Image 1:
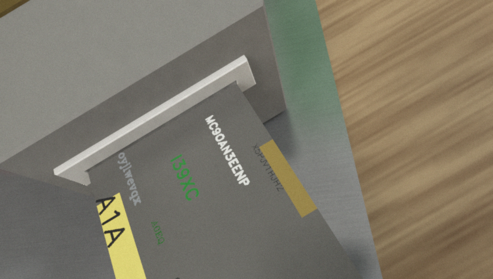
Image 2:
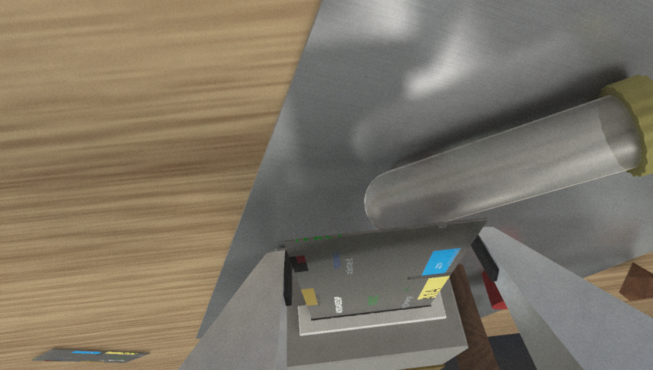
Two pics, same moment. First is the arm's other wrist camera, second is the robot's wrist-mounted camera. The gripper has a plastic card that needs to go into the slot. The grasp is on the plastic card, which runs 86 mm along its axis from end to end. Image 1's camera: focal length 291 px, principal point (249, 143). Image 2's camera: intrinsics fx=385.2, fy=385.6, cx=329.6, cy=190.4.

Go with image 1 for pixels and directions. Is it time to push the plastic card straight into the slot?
Yes. It's lined up and straight, so push it straight in.
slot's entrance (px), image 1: (162, 127)
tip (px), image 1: (162, 127)
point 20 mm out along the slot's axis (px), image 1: (185, 179)
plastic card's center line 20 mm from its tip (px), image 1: (185, 180)
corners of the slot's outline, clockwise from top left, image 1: (86, 170), (234, 81), (235, 84), (90, 171)
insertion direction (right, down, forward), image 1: [-0.46, -0.77, 0.44]
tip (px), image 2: (370, 310)
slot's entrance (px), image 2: (371, 311)
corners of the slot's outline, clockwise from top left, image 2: (312, 316), (428, 302), (429, 306), (312, 320)
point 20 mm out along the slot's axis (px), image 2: (373, 299)
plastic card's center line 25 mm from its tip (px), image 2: (373, 295)
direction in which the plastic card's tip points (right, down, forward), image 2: [0.04, 0.51, 0.86]
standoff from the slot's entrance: 0.3 mm
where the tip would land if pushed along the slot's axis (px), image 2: (370, 311)
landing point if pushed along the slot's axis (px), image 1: (162, 127)
